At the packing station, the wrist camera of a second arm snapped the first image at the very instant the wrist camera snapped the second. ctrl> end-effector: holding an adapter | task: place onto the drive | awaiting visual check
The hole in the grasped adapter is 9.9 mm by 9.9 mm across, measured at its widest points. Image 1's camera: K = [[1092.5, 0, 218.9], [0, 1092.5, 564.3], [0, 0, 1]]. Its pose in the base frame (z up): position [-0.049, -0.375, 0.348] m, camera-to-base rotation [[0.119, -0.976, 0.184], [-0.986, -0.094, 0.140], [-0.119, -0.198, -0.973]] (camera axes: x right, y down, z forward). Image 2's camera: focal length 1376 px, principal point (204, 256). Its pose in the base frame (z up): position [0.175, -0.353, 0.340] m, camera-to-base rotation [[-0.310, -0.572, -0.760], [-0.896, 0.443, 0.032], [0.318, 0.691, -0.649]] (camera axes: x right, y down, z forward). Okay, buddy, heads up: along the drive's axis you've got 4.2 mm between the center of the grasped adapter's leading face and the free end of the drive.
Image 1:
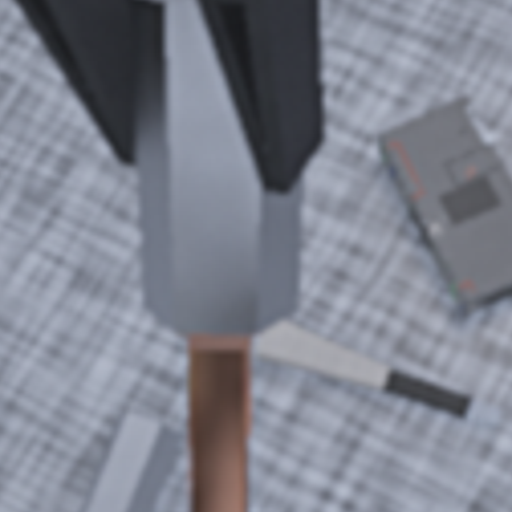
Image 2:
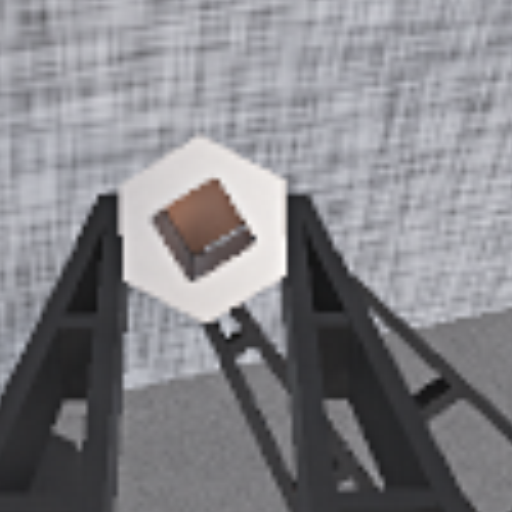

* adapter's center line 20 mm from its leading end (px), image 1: (220, 171)
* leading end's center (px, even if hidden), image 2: (203, 215)
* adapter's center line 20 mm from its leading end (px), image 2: (203, 221)
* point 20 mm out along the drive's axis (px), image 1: (220, 202)
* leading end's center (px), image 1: (220, 311)
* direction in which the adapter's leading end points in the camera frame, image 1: [0.00, 0.84, 0.55]
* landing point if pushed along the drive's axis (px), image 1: (220, 337)
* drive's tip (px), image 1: (220, 337)
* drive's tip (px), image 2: (203, 213)
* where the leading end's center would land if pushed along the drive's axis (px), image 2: (203, 214)

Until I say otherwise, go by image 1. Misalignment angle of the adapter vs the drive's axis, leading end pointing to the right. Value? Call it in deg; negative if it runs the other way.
0
